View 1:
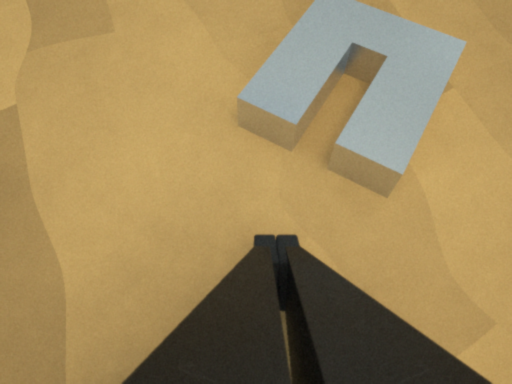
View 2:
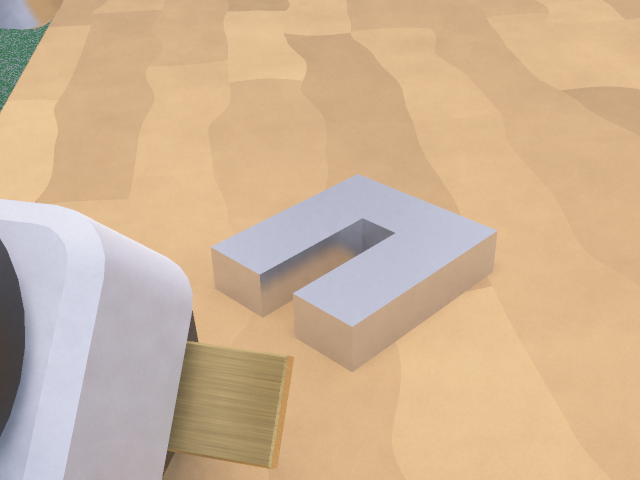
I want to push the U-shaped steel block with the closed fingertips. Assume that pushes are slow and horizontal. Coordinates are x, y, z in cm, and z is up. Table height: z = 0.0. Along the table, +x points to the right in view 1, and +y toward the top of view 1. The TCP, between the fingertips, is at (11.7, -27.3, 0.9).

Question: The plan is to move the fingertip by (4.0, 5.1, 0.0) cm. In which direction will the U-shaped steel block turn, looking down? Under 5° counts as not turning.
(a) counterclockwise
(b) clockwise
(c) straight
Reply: a
